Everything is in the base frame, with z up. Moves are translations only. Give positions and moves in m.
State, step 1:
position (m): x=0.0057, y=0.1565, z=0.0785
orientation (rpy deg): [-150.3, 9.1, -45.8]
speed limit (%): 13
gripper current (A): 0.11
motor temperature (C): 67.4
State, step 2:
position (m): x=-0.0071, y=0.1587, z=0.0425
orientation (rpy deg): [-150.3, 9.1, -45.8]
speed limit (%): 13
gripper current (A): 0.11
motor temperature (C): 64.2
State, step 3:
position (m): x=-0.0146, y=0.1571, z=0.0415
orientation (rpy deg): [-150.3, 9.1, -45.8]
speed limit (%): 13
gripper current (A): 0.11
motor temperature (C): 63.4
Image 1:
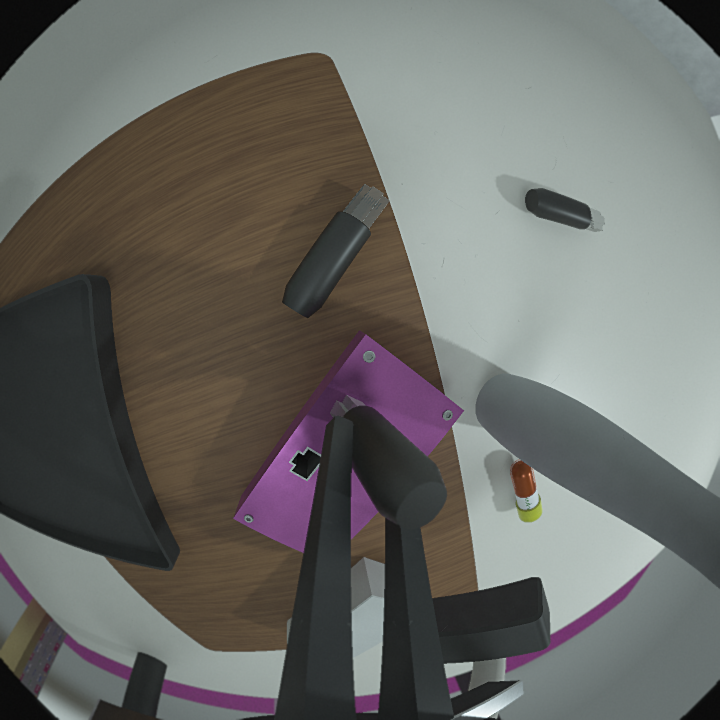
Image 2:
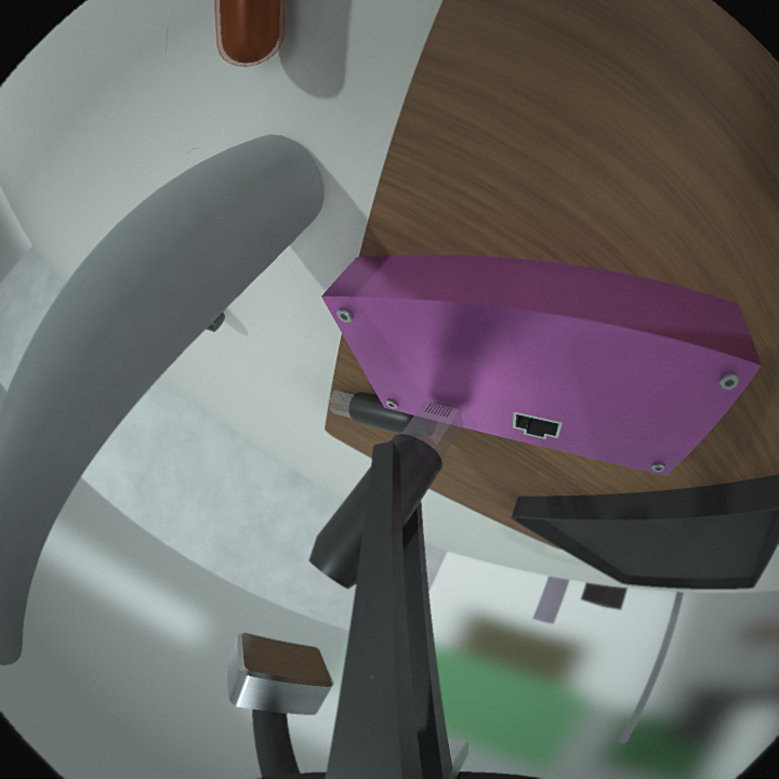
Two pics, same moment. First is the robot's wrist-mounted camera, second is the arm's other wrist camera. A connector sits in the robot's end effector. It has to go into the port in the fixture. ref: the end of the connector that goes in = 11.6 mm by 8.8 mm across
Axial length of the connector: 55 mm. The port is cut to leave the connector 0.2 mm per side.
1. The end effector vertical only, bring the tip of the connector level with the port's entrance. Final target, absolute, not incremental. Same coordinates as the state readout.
x=-0.0146, y=0.1571, z=0.0394
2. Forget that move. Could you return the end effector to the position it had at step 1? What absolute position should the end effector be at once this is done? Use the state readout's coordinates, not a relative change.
x=0.0057, y=0.1565, z=0.0785
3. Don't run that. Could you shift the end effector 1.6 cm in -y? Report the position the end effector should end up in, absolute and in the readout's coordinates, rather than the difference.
x=-0.0146, y=0.1411, z=0.0415
